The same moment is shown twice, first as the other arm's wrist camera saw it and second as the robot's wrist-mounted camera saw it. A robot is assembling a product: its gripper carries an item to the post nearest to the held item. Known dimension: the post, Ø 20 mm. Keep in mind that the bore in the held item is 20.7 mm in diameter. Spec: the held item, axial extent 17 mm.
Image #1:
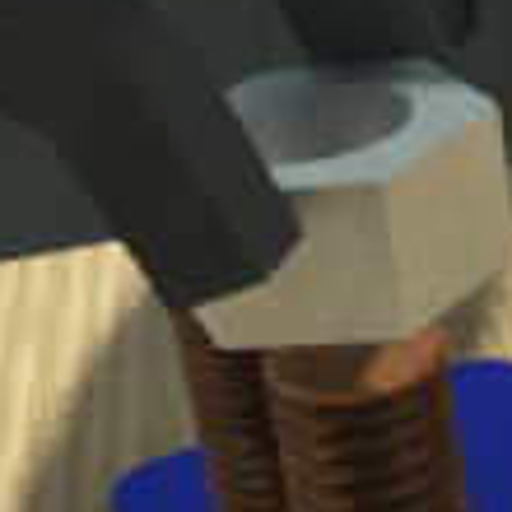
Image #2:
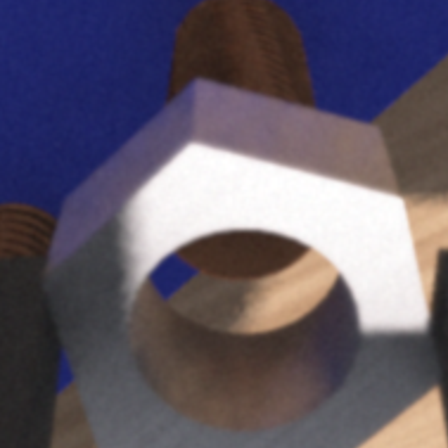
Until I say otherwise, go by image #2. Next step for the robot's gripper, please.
It's lined up and straight, so push it straight on.
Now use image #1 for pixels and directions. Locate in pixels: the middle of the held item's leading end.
(338, 270)
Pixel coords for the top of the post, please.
(351, 347)
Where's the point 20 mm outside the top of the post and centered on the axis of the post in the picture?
(321, 178)
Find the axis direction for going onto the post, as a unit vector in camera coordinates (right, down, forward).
[0.21, 0.89, 0.39]
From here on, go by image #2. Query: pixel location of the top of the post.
(241, 205)
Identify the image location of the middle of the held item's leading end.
(242, 244)
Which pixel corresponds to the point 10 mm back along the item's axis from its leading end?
(243, 293)
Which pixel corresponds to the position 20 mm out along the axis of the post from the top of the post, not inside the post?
(243, 296)
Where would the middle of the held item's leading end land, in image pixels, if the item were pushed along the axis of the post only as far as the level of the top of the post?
(241, 205)
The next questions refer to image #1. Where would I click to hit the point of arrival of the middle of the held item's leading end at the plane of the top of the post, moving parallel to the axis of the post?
(351, 347)
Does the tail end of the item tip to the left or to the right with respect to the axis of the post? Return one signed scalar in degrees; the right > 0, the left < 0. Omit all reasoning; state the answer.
0.0
